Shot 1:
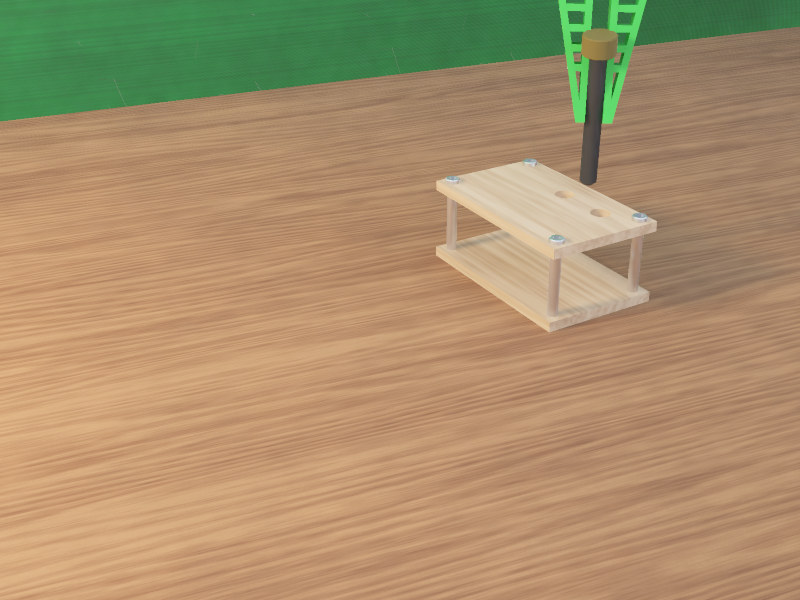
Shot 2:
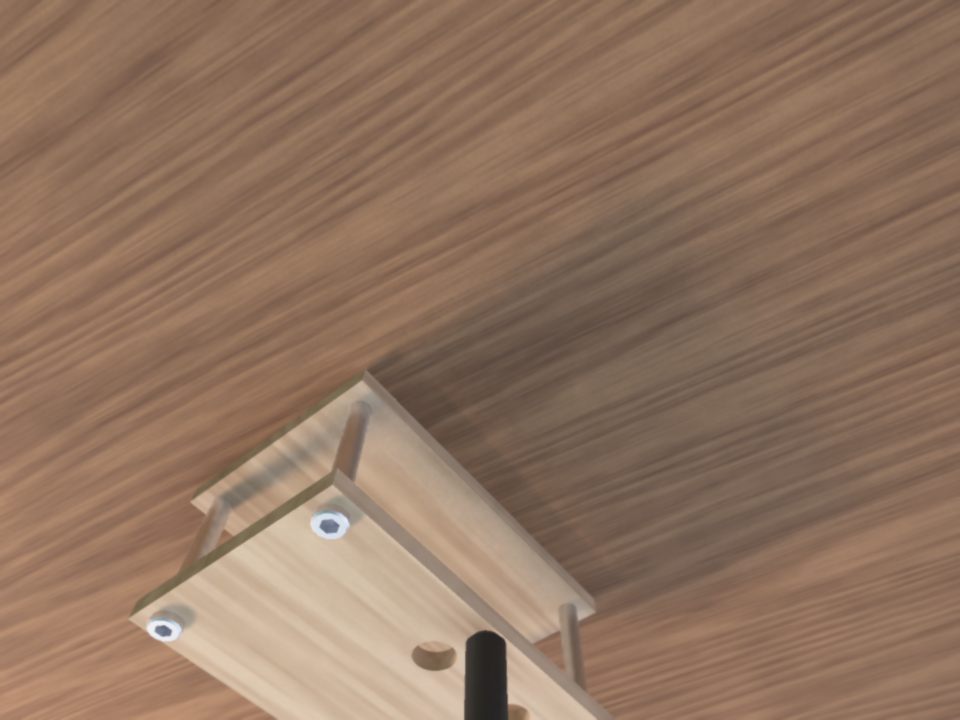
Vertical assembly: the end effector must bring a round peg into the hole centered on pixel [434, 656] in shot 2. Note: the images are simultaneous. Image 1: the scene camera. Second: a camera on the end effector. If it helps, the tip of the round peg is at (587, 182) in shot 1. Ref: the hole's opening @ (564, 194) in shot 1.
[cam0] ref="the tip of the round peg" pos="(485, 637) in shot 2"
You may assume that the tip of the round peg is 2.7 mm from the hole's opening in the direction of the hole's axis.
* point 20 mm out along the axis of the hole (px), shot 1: (567, 153)
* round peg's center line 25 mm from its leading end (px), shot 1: (591, 134)
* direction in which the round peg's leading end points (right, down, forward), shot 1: [0.02, 0.82, 0.57]
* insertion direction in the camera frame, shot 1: [0.01, 0.89, 0.46]
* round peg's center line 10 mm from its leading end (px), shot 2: (486, 687)
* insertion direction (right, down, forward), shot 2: [0.01, -0.51, 0.86]
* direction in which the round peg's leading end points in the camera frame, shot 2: [0.01, -0.61, 0.80]
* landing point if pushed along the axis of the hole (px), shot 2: (485, 626)
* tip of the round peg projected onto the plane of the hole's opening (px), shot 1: (587, 188)
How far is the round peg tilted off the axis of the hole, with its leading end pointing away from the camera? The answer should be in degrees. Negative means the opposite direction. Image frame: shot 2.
-7
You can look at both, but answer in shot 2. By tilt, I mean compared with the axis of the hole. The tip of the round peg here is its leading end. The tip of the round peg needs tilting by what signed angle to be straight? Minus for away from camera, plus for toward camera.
-7°
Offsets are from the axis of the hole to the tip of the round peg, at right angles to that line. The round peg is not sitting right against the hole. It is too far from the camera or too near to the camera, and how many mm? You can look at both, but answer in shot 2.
Too near to the camera, by 9.6 mm.
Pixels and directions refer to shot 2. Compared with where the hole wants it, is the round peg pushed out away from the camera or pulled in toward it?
Pulled in
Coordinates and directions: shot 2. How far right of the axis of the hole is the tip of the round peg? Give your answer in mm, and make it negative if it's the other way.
10.2
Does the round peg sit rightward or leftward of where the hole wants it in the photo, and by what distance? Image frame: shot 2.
Rightward, 10.2 mm
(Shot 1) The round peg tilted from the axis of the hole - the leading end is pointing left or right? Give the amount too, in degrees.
0°
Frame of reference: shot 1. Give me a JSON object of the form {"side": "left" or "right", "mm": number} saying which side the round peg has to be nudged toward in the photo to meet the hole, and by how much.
{"side": "left", "mm": 10.2}
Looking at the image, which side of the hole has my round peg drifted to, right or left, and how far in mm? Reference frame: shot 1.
Right, 10.2 mm
